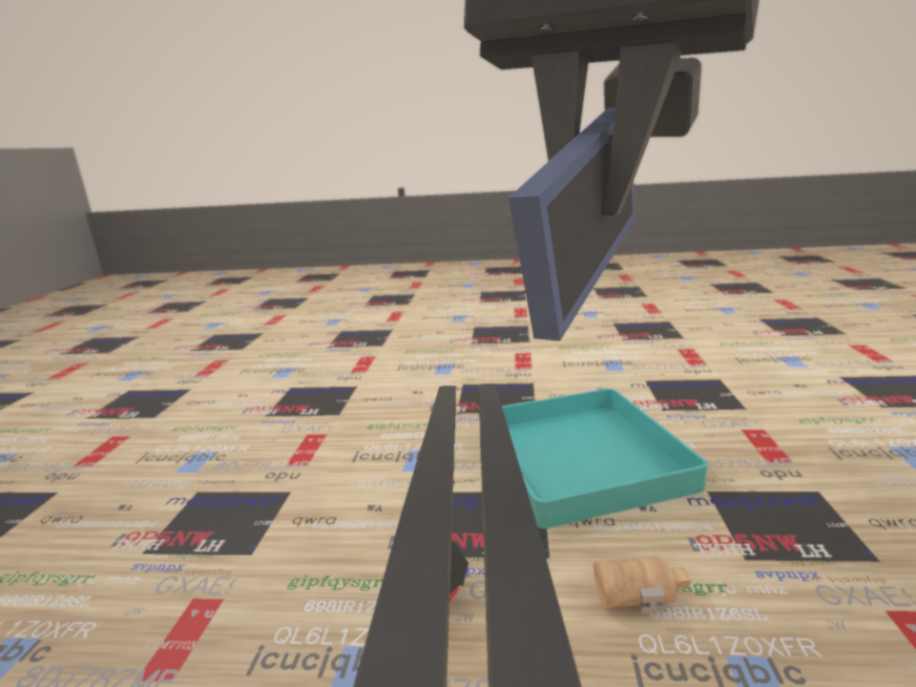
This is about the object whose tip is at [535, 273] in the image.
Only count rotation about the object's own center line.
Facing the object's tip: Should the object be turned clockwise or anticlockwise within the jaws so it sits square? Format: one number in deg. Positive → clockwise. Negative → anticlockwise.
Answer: 4
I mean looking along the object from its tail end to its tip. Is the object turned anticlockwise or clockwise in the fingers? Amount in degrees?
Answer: Clockwise, 4°
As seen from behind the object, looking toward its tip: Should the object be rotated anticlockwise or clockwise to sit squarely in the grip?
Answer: Anticlockwise
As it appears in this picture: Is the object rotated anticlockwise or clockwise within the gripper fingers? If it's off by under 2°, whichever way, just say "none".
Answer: Anticlockwise
